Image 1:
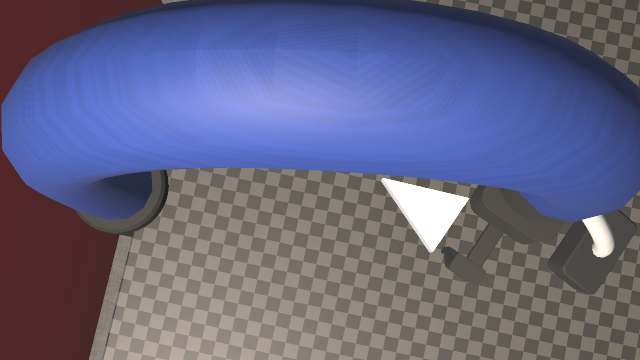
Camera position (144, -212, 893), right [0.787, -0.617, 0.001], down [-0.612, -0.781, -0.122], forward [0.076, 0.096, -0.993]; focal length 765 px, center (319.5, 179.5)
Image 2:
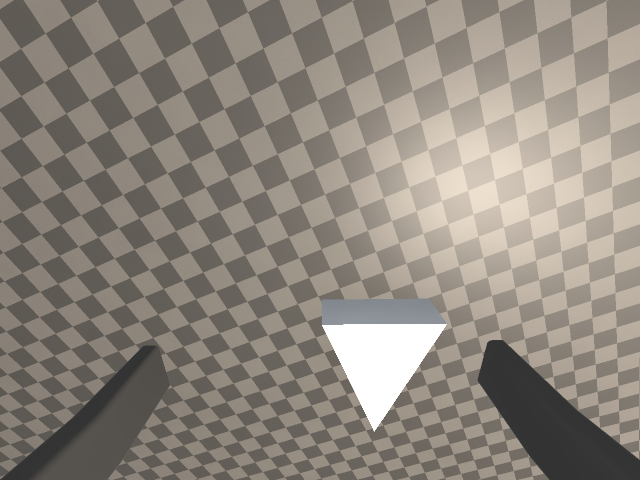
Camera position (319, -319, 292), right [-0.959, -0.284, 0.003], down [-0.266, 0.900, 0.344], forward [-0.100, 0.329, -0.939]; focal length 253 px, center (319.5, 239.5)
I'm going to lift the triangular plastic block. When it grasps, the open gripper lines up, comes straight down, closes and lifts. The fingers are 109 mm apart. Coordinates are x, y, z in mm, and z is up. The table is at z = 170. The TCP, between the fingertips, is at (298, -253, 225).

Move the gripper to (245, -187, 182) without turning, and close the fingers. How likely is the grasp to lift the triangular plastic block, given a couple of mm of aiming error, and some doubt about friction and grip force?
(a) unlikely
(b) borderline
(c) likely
c

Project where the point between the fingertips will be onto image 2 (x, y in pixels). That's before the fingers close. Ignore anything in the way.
(375, 405)
